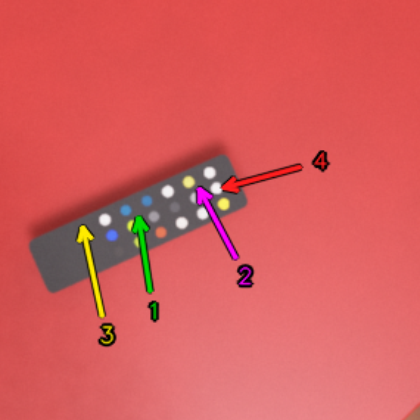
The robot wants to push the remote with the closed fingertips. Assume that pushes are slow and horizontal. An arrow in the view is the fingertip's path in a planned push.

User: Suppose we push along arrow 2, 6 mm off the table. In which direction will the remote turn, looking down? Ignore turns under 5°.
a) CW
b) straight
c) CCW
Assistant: c

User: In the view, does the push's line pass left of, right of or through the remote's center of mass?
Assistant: Right of it

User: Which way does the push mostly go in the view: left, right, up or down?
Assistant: up
